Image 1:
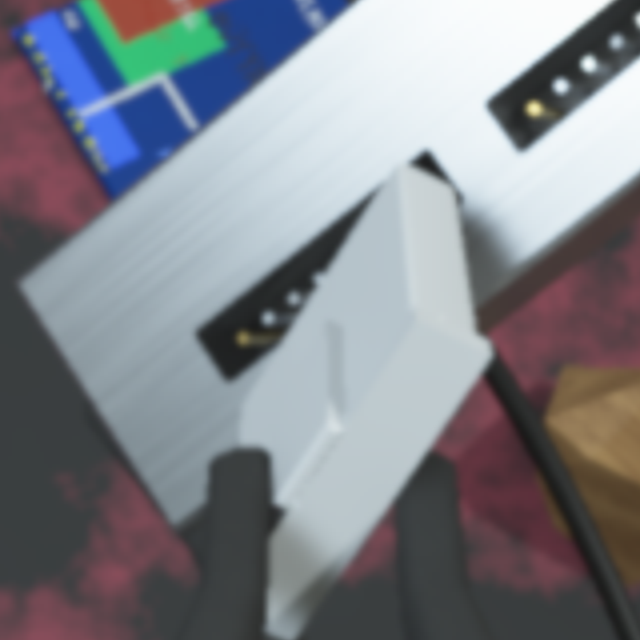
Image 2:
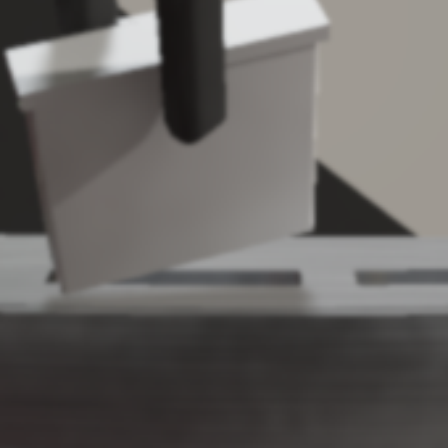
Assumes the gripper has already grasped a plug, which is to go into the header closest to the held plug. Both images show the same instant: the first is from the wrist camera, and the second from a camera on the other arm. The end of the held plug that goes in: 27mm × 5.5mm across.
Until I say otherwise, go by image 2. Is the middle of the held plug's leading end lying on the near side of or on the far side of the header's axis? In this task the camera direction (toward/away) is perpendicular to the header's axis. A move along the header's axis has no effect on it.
Near side
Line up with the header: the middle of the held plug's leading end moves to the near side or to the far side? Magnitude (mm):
Far side, 4.4 mm
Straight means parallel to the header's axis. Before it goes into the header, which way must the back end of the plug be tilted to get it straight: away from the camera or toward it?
The back end must be tilted 34° away from the camera.
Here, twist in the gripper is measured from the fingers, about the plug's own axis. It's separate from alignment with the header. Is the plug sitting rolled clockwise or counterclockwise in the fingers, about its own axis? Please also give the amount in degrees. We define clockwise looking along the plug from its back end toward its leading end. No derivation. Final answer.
Clockwise, 28°
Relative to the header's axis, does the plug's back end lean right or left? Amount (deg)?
Left, 2°
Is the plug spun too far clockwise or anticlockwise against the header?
anticlockwise
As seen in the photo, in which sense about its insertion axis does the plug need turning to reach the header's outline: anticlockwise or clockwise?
clockwise
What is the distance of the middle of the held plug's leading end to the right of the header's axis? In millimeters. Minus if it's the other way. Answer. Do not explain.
1.0
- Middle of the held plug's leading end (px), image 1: [345, 301]
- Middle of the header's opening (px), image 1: [326, 268]
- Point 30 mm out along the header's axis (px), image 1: [176, 269]
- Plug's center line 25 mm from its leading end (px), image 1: [350, 462]
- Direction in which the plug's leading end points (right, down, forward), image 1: [0.01, -0.34, 0.94]
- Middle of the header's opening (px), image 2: [173, 277]
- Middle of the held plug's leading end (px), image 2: [182, 245]
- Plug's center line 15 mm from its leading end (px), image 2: [175, 144]
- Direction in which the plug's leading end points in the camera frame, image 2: [0.00, 0.76, 0.65]
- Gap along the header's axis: 4.8 mm
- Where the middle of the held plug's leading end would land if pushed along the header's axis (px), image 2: [183, 289]
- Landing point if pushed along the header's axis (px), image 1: [365, 300]
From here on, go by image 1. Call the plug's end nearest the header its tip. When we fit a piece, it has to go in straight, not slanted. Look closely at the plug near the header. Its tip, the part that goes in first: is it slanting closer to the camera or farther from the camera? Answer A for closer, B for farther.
B
